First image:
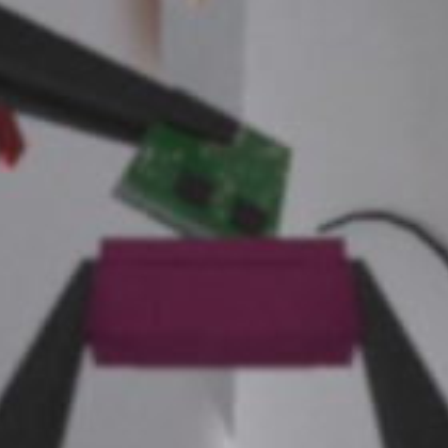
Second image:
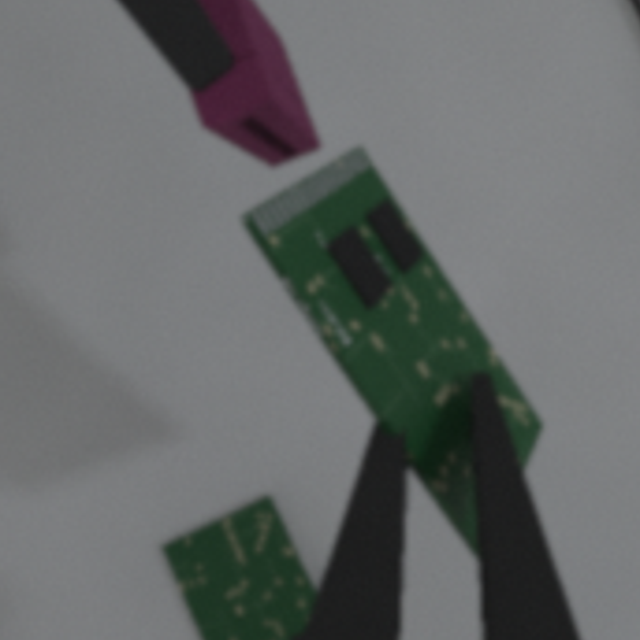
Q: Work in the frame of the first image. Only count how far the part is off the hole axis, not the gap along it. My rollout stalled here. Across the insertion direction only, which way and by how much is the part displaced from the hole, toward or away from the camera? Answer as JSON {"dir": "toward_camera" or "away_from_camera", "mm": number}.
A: {"dir": "away_from_camera", "mm": 4.2}
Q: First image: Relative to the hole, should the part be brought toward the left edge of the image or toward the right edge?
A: It should be brought toward the right edge.
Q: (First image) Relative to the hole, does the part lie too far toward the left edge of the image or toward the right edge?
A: It lies too far toward the left edge.
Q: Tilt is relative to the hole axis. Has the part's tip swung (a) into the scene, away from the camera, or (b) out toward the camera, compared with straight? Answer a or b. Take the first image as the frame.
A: b
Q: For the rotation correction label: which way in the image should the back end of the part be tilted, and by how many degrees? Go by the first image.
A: Left, 9°
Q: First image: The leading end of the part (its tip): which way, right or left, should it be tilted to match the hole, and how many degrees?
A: Right, 9°
